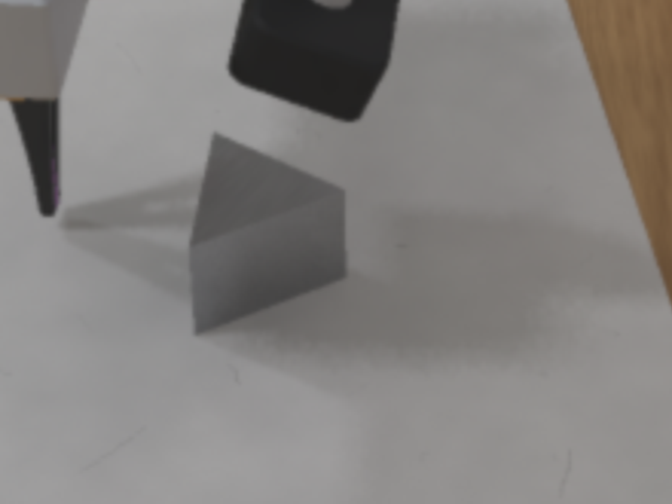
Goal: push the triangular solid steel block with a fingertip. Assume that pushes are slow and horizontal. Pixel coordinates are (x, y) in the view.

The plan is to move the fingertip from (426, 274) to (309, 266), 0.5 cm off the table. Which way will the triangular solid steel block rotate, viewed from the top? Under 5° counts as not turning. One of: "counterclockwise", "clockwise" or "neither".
neither

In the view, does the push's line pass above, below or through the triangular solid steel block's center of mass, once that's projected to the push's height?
Through it

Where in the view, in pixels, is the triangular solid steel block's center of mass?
(251, 233)

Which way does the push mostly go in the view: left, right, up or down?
left
